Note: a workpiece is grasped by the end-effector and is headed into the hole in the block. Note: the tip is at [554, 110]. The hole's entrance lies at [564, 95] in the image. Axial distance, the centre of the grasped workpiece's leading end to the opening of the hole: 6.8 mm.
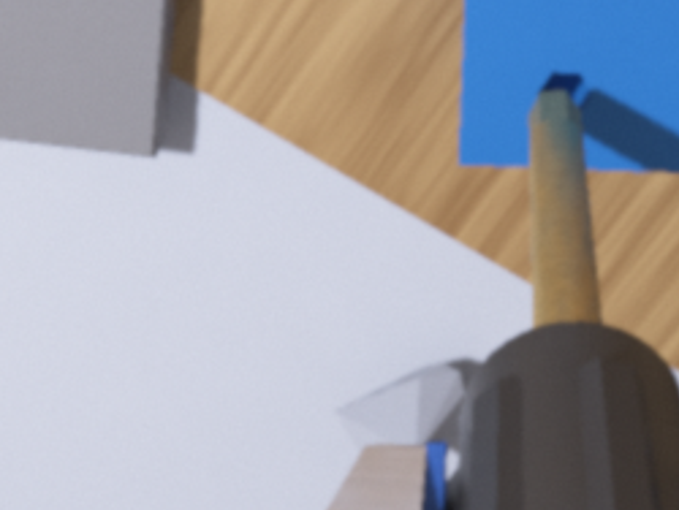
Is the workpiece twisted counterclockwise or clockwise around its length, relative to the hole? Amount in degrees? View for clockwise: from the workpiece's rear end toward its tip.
Counterclockwise, 9°
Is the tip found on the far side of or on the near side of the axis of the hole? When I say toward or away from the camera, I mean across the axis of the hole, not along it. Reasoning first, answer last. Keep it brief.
Tip at [554, 110], hole at [564, 95]
Gap along the axis ≈ 6.8 mm
Pushed straight in, it lands at [553, 90]
Its miss has a component of 5.5 px to the near side
Scale that way ≈ 6.15 px/mm
Offset = 5.5 / 6.15 = 0.9 mm
Final answer: Near side
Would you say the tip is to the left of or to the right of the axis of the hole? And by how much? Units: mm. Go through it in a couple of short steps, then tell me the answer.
Tip at [554, 110], hole at [564, 95]
Gap along the axis ≈ 6.8 mm
Pushed straight in, it lands at [553, 90]
Its miss has a component of 11.3 px left
Scale that way ≈ 6.68 px/mm
Offset = 11.3 / 6.68 = 1.7 mm
Final answer: Left, 1.7 mm
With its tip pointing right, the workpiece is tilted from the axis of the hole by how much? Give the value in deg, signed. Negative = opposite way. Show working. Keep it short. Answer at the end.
Tip at [554, 110]
50 mm back along its center line: [567, 313]
If it were straight, that would be at [567, 313]
The difference has a component of 0.0 px left
At about 9.22 px/mm, that's 0.0 / 9.22 = 0.0 mm
Its rear end leans asin(0.0 / 50) = 0° that way
Final answer: 0
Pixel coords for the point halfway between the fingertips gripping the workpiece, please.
[578, 476]
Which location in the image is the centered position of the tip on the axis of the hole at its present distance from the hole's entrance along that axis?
[566, 115]
